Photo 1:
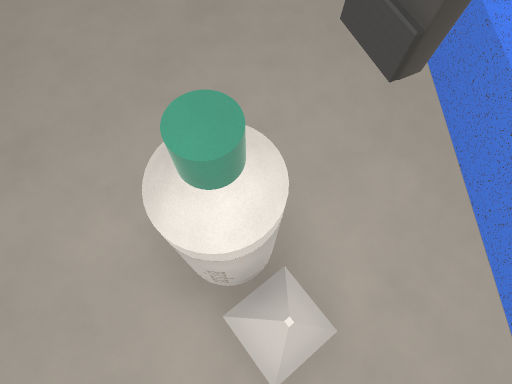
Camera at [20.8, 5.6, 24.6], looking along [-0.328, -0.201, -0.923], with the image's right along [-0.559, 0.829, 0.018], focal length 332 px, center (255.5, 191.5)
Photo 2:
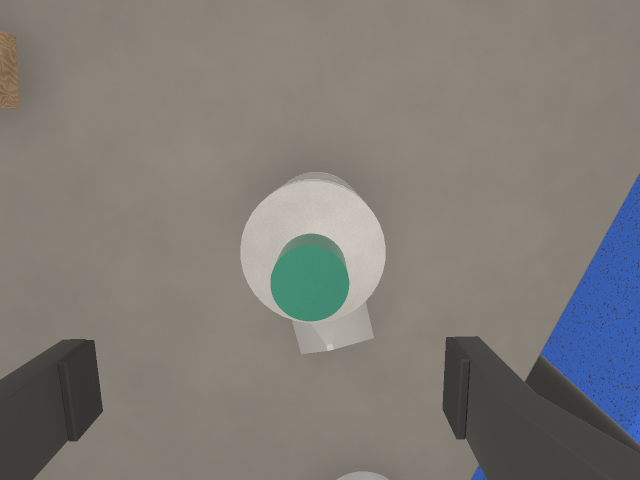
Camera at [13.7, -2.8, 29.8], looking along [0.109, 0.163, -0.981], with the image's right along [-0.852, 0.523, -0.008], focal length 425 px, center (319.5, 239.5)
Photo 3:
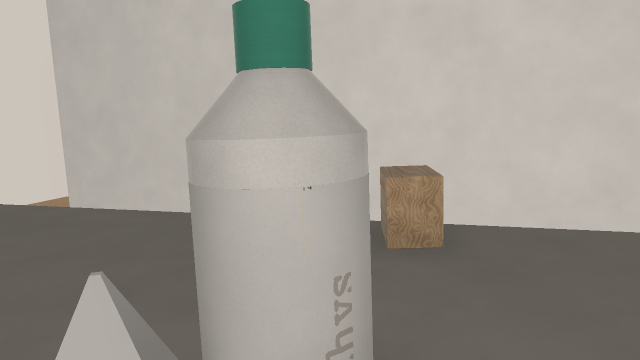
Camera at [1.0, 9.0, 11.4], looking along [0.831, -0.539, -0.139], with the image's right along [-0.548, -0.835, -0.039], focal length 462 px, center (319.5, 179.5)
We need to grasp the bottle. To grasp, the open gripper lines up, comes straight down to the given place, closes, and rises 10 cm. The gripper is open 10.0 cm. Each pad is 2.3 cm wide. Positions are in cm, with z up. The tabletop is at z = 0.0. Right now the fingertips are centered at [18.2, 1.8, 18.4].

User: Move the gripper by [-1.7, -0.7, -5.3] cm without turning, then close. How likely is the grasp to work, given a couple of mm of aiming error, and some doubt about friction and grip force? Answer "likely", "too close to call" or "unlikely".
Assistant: likely

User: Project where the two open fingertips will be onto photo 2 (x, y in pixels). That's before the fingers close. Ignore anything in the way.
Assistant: [188, 275] and [435, 273]

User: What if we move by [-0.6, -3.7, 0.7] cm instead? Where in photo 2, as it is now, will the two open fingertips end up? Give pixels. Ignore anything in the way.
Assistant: [14, 266] and [401, 262]

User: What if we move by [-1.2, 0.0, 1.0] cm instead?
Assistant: [114, 374] and [494, 372]
